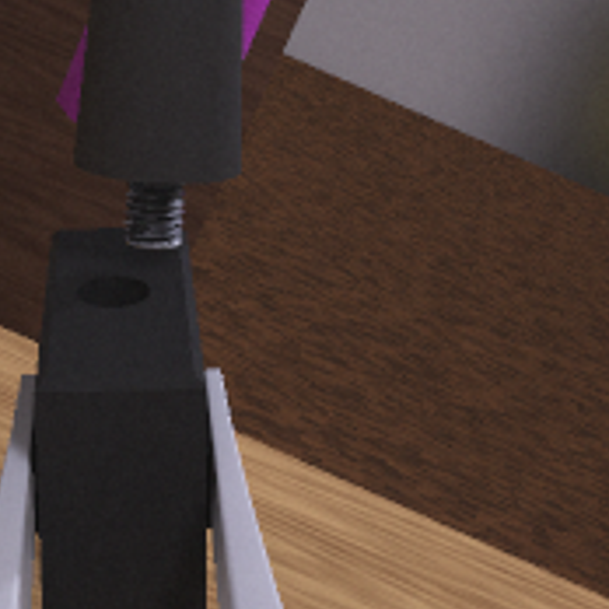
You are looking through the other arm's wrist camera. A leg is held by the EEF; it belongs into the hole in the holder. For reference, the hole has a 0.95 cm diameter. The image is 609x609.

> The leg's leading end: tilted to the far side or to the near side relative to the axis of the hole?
near side
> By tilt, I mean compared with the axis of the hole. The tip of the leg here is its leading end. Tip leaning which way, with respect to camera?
Toward the camera.
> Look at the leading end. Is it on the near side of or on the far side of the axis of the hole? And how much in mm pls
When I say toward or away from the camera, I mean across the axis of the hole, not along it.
far side, 9 mm
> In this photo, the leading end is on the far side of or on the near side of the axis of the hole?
far side
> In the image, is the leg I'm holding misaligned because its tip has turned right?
No
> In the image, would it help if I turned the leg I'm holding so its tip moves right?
Yes
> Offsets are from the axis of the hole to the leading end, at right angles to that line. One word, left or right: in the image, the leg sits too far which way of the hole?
right
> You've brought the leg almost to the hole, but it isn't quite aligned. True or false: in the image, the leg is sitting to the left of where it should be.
False
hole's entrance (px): (113,291)
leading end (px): (152,242)
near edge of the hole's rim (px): (113,307)
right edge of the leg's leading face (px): (180,244)
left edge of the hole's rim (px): (77,292)
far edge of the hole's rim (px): (114,276)
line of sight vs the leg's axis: 75°
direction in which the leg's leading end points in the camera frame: [-0.06, 0.99, 0.12]
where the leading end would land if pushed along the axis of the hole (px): (152,263)
